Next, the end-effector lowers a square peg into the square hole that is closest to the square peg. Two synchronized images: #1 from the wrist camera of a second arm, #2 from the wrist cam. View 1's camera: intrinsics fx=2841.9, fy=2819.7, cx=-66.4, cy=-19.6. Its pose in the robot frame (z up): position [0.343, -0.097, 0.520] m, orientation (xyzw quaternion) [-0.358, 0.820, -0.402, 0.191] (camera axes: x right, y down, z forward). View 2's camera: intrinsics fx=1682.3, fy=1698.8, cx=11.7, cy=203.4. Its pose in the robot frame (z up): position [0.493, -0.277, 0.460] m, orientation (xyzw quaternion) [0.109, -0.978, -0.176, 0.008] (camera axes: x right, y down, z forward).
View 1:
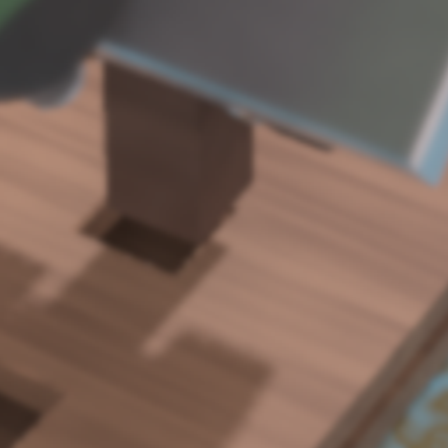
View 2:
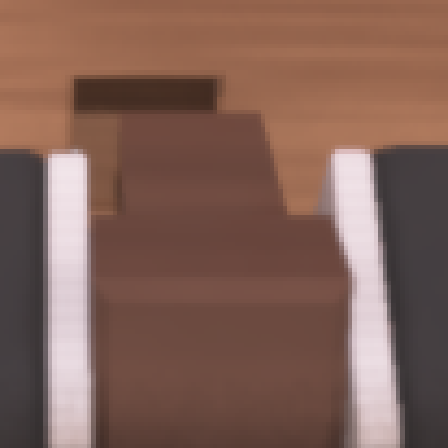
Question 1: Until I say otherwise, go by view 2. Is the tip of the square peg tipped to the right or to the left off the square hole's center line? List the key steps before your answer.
Tip at [188, 178]
30 mm back along its center line: [216, 384]
If it were straight, that would be at [231, 367]
The difference has a component of 17.8 px to the left
At about 18.86 px/mm, that's 17.8 / 18.86 = 0.9 mm
Its back end leans asin(0.9 / 30) = 2° that way, so its tip points to the right
=> right
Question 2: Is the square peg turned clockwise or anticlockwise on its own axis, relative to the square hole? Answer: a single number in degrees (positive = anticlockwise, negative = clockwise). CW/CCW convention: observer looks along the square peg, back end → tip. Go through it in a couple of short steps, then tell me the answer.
Across its tip, its midline runs from [119, 178] to [258, 178]
Matched to the square hole, that would run from [119, 177] to [258, 179]
So it's rolled about 1° anticlockwise
=> 1
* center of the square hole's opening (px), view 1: [155, 219]
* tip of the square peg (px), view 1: [180, 195]
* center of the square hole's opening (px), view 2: [144, 148]
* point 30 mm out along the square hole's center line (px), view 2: [172, 319]
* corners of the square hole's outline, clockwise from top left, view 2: [73, 77], [219, 78], [213, 216], [72, 215]
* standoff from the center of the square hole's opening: 4.8 mm
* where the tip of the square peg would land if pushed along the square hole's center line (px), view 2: [183, 156]
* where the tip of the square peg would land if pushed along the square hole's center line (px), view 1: [178, 234]
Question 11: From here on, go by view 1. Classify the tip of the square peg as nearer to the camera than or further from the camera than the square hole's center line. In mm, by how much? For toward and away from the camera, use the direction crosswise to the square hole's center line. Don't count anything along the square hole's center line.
1.9 mm nearer
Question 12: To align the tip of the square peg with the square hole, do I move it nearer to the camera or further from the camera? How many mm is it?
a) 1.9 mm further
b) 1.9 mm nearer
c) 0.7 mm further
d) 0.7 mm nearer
a
